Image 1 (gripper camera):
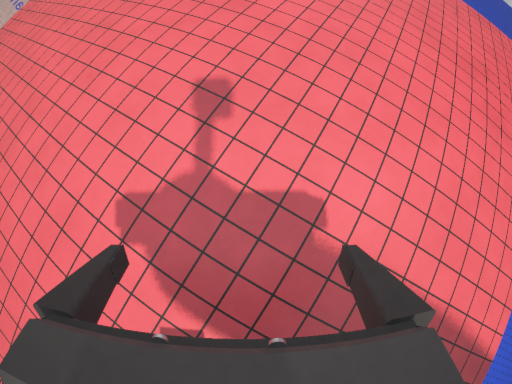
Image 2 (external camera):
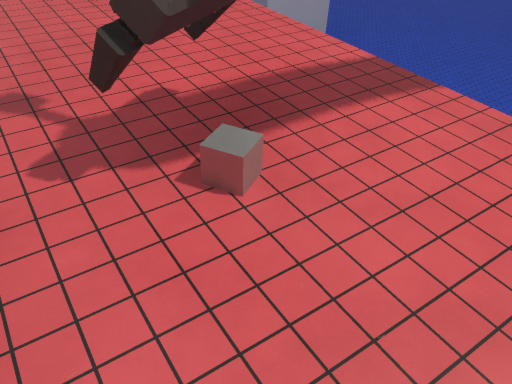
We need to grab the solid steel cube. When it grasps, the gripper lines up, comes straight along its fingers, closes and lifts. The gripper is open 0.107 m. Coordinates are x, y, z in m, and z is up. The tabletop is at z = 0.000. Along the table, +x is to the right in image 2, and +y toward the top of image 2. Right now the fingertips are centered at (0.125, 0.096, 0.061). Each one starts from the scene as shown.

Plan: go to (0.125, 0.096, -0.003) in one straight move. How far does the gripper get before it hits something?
About 0.058 m

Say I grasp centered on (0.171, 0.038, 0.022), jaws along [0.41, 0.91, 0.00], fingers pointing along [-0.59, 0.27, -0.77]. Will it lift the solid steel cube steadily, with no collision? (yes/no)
yes

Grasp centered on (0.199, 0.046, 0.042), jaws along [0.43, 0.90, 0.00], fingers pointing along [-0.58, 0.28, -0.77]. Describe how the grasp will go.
The fingers miss it, and close on air.

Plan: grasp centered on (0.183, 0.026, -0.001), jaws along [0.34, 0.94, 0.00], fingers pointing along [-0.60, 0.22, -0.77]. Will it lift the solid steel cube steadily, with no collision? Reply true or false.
false

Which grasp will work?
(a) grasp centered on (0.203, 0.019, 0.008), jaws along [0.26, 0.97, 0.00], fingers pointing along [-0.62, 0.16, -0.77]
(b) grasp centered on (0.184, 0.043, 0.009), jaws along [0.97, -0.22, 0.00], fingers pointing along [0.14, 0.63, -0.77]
(b)
